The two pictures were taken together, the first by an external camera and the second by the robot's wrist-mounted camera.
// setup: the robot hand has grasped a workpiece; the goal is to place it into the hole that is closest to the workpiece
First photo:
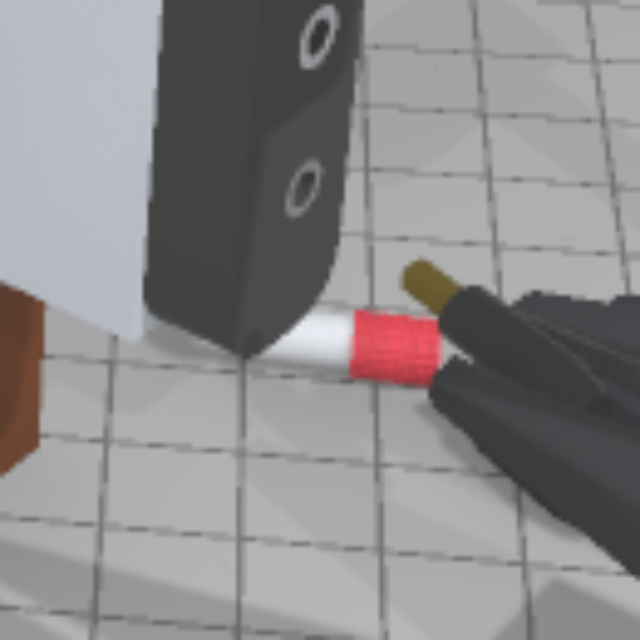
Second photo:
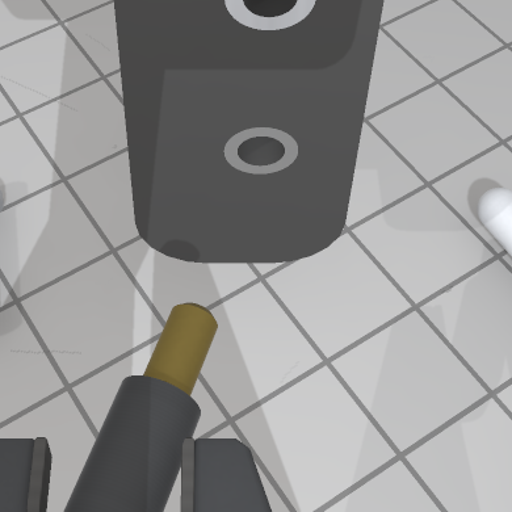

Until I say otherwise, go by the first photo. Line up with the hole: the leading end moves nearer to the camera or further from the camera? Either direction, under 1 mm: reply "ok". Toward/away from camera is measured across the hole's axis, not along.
Further
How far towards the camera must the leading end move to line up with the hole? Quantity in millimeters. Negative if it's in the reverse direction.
-6.0
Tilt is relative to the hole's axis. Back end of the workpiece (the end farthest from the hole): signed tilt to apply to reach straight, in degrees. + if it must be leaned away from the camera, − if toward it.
16°
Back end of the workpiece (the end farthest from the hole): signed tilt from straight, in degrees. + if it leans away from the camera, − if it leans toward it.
-16°
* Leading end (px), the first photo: (412, 272)
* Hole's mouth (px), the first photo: (303, 188)
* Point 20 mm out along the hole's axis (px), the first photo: (423, 239)
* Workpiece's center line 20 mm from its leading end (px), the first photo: (507, 346)
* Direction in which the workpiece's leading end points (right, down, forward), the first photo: [-0.44, -0.44, 0.78]
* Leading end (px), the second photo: (197, 312)
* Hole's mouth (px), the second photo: (261, 151)
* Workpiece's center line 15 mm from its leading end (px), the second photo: (146, 433)
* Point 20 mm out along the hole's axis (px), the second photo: (266, 288)
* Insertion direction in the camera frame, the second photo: [0.00, -0.76, 0.65]
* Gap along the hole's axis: 22.9 mm
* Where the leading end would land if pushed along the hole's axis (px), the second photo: (198, 152)
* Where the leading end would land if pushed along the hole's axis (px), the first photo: (273, 213)
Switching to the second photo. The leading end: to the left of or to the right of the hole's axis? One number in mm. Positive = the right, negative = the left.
-7.9
